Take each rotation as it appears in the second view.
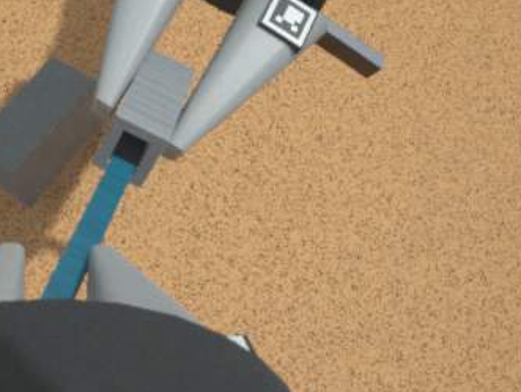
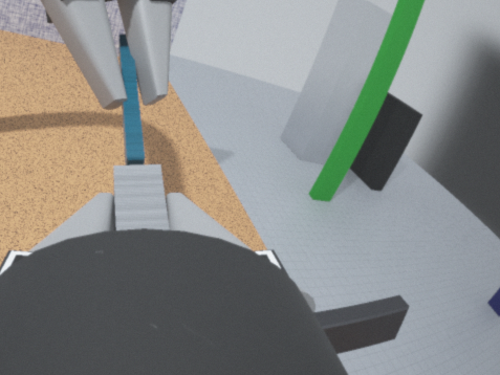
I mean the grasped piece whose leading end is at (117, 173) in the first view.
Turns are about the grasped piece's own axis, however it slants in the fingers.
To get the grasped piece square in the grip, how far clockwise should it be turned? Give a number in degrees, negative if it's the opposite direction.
+14.9
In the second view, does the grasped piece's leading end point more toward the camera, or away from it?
Toward
